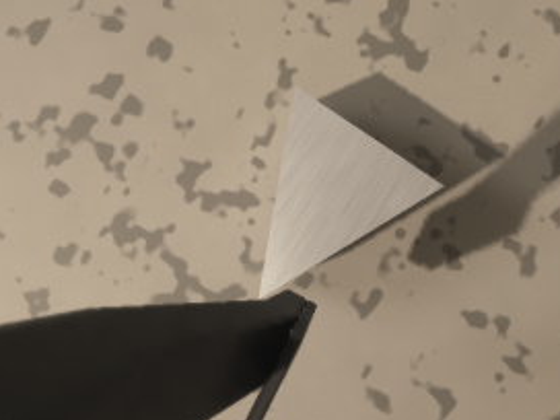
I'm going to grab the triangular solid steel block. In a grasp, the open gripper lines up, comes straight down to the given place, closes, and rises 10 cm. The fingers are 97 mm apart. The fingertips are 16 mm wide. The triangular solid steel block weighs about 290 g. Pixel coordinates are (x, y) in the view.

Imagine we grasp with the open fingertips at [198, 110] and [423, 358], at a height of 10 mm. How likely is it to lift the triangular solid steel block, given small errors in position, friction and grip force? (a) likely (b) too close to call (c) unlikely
b
